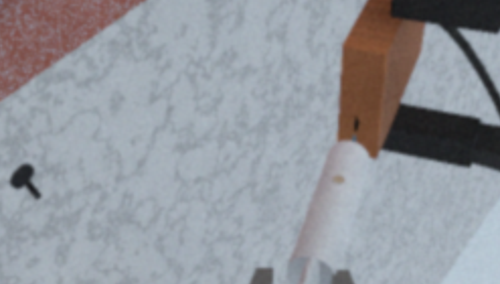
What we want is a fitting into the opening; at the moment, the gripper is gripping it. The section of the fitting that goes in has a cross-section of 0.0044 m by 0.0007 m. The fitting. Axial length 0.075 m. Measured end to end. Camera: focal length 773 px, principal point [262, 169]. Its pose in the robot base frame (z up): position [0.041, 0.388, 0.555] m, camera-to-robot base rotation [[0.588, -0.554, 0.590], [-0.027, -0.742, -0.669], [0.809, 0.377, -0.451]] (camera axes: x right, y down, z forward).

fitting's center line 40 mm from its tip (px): [319, 250]

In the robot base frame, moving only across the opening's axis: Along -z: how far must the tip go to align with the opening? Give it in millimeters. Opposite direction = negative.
1.2

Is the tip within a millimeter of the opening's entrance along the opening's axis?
no
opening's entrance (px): [356, 124]
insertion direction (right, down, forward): [0.36, -0.63, 0.69]

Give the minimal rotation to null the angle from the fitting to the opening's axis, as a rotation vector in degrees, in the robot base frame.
[1, -6, 5]
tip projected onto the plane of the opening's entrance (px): [361, 125]
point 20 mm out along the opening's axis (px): [332, 175]
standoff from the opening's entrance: 6.5 mm

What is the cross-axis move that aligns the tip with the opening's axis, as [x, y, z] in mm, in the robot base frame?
[-0.3, 0.0, -1.2]
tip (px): [354, 141]
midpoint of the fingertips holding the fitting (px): [302, 278]

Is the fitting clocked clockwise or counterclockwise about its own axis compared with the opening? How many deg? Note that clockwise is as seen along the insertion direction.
Can't tell exactly from this view: probably between 14 degrees clockwise and 22 degrees counterclockwise. A closer look or another angle would help.

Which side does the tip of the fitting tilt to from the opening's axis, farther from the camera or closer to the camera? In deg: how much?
farther, 7 degrees

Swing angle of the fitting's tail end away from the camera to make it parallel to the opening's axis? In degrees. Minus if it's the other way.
7

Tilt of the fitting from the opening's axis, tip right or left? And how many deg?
left, 4 degrees
